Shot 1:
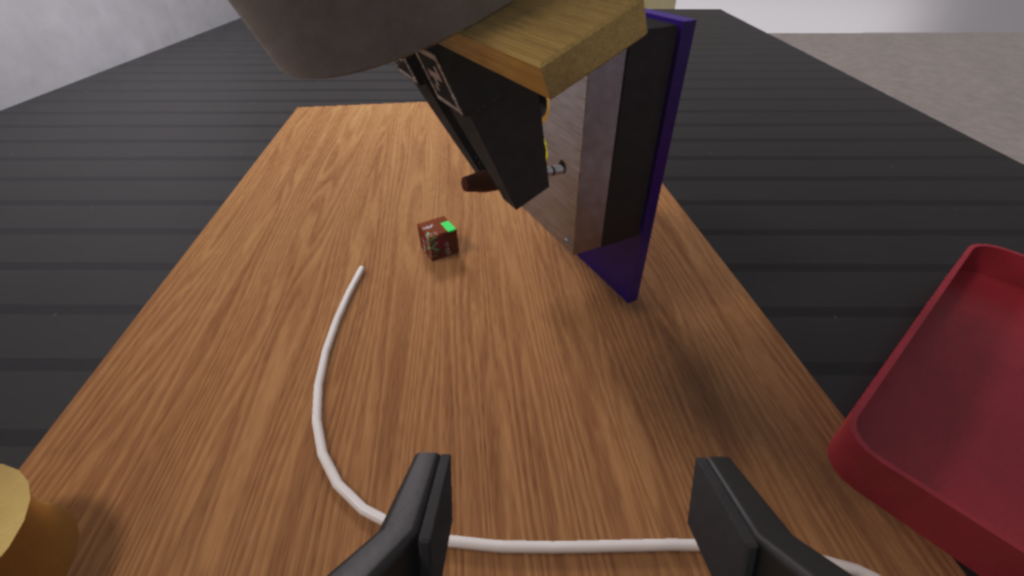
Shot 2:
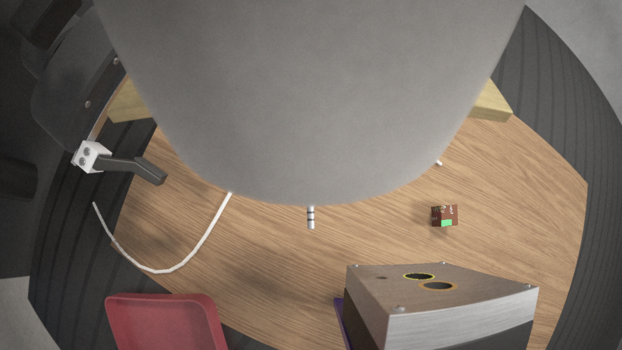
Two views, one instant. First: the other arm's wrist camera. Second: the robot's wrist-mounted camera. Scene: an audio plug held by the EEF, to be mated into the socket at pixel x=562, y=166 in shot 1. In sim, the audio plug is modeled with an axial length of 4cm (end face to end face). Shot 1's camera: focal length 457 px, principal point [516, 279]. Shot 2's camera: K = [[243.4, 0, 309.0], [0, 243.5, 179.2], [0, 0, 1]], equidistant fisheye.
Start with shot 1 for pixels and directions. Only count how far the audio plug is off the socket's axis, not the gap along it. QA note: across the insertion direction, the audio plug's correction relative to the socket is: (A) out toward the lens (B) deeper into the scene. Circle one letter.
B
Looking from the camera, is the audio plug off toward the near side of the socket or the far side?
Near side
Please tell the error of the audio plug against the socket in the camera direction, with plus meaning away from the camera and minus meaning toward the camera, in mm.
-50.0 mm
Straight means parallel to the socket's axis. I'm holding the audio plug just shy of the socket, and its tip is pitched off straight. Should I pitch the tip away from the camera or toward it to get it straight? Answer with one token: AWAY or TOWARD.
TOWARD
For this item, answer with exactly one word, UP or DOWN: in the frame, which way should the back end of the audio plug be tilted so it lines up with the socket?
DOWN
